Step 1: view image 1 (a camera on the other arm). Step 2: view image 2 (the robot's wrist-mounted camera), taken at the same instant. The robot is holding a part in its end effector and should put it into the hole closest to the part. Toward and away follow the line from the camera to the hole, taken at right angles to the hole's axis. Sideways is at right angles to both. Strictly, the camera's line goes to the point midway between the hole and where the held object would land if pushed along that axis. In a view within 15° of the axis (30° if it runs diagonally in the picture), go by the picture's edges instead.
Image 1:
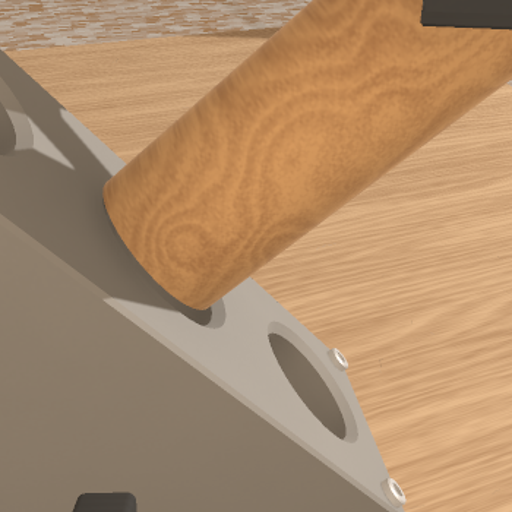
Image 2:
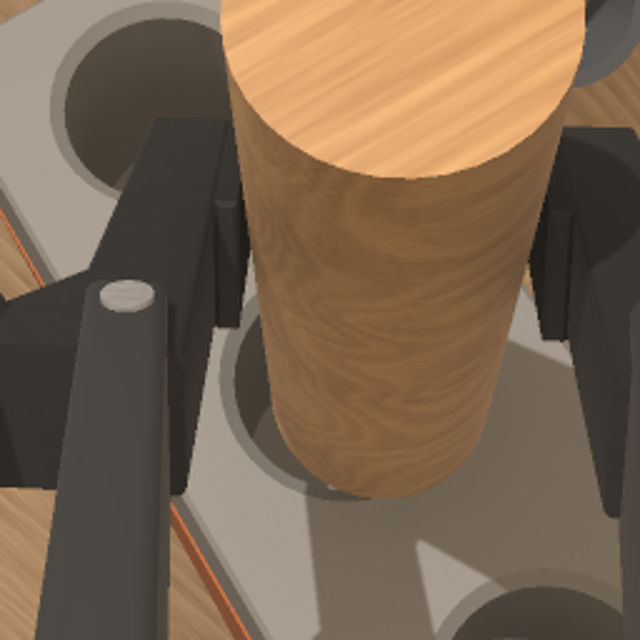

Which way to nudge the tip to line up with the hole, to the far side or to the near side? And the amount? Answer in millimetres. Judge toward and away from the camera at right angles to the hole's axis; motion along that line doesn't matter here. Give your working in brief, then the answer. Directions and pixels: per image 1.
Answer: Image 1: tip at (160, 244), hole at (167, 257)
Image 2: tip at (379, 390), hole at (341, 377)
Let g be the gap along the axis, d the offset away from image 1's camera, and s the offset downward in image 1
s ≈ -2.7 mm
In image 1 it looks 0.4 mm out along the axis: 0.95 g + 0.32 d = 0.4
In image 2 it looks 5.1 mm across the axis (right is positive): -1.0 d - 0.1 s = 5.1
Solving: g = 2.0 mm, d = -4.8 mm
Final answer: 4.8 mm to the far side
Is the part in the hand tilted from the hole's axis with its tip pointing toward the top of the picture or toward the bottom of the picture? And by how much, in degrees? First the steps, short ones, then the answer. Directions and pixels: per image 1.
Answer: Tip at (160, 244)
50 mm back along its center line: (386, 60)
If it were straight, that would be at (382, 54)
The difference has a component of 7.2 px toward the bottom of the picture
At about 6.25 px/mm, that's 7.2 / 6.25 = 1.2 mm
Its back end leans asin(1.2 / 50) = 1° that way, so its tip points toward the top of the picture
Final answer: 1° up
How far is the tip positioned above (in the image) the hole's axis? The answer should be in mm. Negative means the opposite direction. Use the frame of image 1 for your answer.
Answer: 2.7
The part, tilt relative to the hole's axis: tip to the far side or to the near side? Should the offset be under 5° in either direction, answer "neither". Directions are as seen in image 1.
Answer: neither
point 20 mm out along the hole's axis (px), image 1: (246, 190)
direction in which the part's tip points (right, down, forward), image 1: [-0.77, 0.55, 0.33]
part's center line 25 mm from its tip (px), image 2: (382, 333)
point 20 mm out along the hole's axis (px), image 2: (342, 335)
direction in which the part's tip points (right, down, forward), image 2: [0.11, 0.46, 0.88]
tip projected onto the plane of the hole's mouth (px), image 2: (378, 394)
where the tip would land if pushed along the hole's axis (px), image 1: (152, 251)
